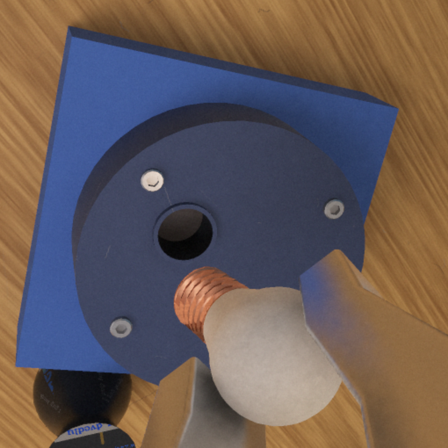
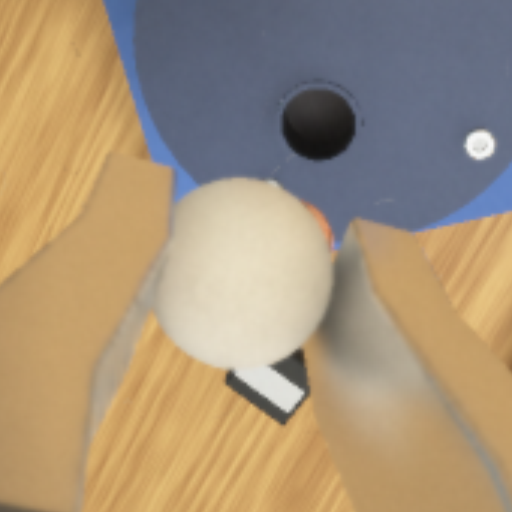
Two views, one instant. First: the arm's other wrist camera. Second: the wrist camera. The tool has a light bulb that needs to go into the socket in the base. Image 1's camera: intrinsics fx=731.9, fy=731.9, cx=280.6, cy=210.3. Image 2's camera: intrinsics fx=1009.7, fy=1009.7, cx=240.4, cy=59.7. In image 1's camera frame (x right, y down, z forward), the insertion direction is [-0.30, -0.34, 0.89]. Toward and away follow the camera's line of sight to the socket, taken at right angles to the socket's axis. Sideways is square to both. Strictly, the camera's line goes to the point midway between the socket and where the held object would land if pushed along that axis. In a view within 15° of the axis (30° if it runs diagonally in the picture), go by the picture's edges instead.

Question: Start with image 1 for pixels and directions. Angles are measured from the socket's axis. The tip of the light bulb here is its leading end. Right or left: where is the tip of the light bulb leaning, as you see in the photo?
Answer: left

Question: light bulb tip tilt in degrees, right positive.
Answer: -15

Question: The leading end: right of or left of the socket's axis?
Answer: Left

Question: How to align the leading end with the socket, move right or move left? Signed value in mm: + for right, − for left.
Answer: 2.7

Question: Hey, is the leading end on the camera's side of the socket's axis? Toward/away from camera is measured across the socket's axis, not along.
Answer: Yes

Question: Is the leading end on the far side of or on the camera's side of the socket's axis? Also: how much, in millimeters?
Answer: Camera's side, 6.6 mm
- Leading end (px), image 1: (202, 296)
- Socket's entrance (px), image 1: (185, 234)
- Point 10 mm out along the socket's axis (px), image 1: (192, 249)
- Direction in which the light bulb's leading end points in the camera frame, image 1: [-0.55, -0.27, 0.79]
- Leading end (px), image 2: (291, 240)
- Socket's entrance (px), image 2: (318, 124)
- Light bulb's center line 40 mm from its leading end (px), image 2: (214, 286)
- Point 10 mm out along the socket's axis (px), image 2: (316, 137)
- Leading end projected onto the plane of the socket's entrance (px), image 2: (307, 157)
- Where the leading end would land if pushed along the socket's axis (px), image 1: (166, 218)

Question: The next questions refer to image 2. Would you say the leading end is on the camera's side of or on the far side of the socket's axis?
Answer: Far side

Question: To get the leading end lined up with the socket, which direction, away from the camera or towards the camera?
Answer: Towards

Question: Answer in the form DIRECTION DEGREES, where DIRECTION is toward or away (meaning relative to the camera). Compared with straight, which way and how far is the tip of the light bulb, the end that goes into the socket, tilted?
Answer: away 11

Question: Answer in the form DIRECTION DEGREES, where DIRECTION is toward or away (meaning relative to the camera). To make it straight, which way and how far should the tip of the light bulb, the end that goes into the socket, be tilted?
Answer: toward 11
